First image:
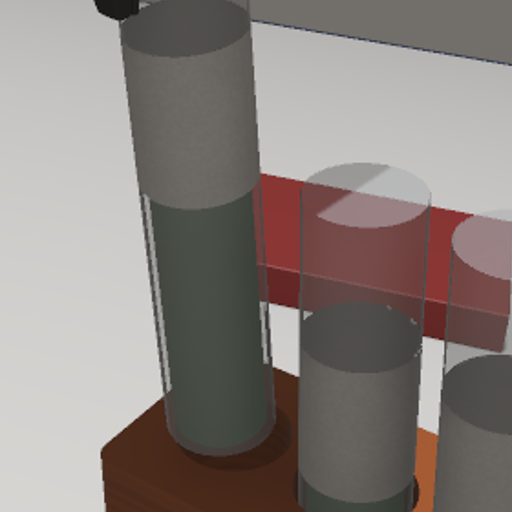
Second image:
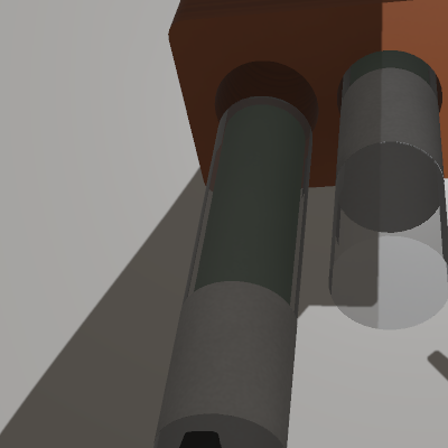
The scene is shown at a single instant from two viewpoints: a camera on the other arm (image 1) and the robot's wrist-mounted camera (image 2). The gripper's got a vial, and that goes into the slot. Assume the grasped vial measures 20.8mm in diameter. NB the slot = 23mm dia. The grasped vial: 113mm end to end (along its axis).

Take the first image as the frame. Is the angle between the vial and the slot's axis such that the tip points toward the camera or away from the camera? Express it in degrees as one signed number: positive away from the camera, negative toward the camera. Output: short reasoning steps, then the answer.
If it were straight, the vial would be seen about 51° from end-on
It's seen about 47° from end-on
Its tail end leans 51 - 47 = 4° toward the camera, so its tip points away from the camera
Final answer: 4
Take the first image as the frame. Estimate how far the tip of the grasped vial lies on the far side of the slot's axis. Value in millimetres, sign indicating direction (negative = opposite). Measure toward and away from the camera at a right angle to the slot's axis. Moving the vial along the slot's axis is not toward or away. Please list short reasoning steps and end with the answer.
The first image: tip at (221, 421), slot at (233, 431)
The second image: tip at (265, 134), slot at (266, 109)
Let g be the gap along the axis, d the offset away from the first image's camera, and s the offset to the right in the first image
s ≈ -2.3 mm
In the first image it looks 1.9 mm out along the axis: 0.77 g + 0.64 d = 1.9
In the second image it looks 5.3 mm out along the axis: 0.51 g - 0.49 d - 0.71 s = 5.3
Solving: g = 4.7 mm, d = -2.6 mm
Final answer: -2.6
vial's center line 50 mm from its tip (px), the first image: (201, 206)
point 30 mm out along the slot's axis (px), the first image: (230, 304)
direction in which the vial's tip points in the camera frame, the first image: [0.12, 0.83, 0.55]
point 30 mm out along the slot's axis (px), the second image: (252, 186)
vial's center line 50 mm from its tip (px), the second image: (242, 296)
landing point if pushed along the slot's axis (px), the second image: (267, 123)
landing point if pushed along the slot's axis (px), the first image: (221, 440)
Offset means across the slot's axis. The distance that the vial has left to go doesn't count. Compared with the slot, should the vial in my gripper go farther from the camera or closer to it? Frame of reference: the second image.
It should go closer to the camera.
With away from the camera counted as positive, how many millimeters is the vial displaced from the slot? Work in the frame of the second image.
3.4 mm
